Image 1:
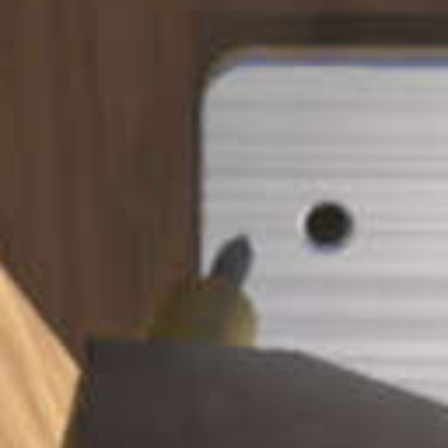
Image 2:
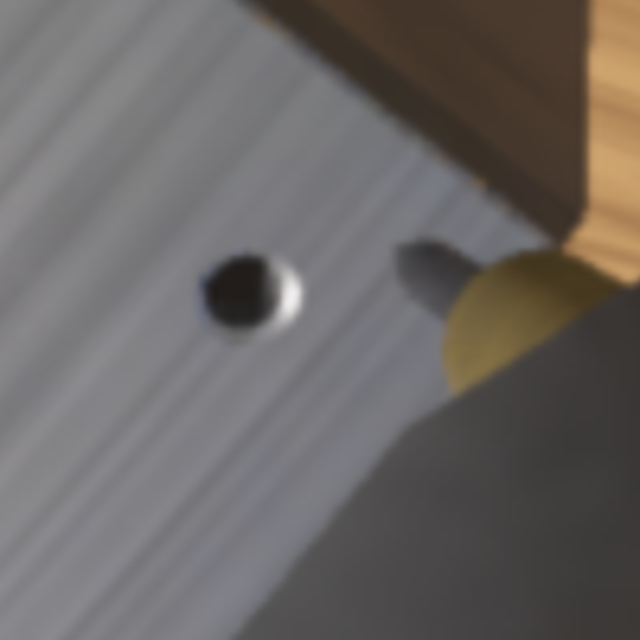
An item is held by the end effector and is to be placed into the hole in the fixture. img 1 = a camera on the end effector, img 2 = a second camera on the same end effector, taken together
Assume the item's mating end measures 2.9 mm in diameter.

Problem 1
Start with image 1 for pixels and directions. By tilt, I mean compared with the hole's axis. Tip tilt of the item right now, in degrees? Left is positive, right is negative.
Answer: -6°
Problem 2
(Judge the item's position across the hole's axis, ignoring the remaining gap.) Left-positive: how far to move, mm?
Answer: -6.6 mm
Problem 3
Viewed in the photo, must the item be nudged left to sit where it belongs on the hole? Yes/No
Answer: No
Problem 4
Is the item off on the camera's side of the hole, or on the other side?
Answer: the camera's side
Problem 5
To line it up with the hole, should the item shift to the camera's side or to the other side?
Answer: the other side
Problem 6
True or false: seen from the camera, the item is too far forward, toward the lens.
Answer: True
